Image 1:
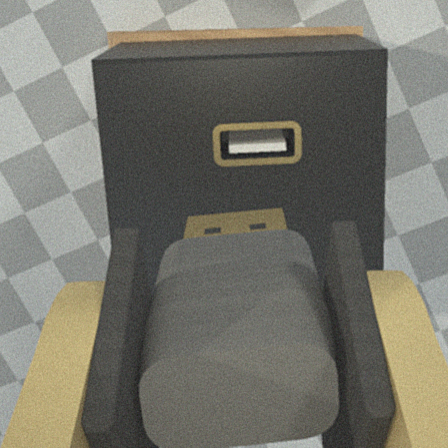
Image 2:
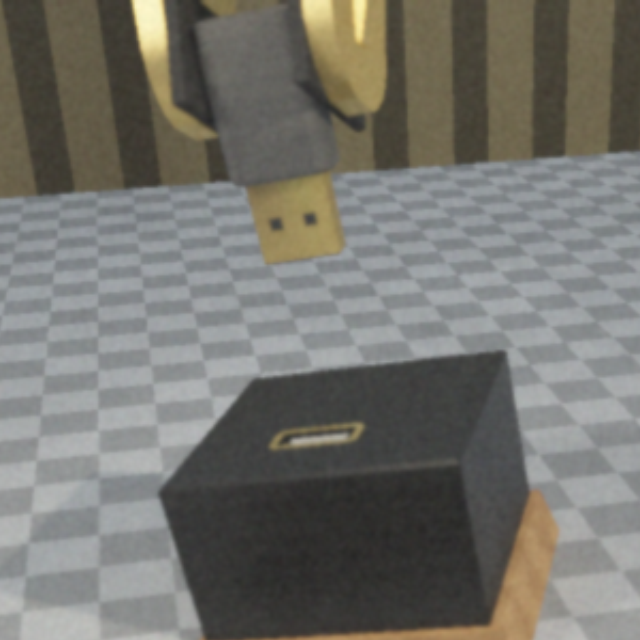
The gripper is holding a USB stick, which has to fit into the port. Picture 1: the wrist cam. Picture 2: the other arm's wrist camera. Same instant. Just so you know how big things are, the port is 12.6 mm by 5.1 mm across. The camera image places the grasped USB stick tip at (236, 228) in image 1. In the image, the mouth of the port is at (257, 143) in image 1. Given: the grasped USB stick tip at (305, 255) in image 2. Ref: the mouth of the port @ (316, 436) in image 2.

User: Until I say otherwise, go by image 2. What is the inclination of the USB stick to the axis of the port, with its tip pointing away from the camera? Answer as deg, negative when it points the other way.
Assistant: 0.9
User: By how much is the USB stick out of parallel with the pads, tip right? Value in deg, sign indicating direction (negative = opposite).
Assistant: 0.0
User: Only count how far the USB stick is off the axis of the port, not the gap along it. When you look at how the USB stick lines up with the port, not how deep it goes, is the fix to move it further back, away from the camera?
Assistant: No
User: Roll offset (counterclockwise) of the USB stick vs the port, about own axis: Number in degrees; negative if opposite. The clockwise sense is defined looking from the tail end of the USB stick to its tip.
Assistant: 2.5
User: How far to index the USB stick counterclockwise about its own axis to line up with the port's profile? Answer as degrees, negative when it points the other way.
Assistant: -2.5
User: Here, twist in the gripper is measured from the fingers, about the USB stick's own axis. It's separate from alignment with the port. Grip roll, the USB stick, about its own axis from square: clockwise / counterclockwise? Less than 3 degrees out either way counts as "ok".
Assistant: Counterclockwise
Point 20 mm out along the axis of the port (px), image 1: (263, 181)
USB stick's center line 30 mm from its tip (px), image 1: (239, 369)
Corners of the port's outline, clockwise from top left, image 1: (219, 130), (294, 127), (295, 156), (220, 160)
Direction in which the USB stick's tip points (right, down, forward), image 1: [-0.07, -0.25, 0.97]
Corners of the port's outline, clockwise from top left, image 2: (284, 433), (358, 426), (350, 438), (275, 446)
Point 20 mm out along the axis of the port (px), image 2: (286, 314)
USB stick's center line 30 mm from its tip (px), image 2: (254, 41)
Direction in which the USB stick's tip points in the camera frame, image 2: [0.18, 0.84, 0.51]
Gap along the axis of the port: 27 mm
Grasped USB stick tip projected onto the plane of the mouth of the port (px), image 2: (345, 425)
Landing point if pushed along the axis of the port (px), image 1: (234, 164)
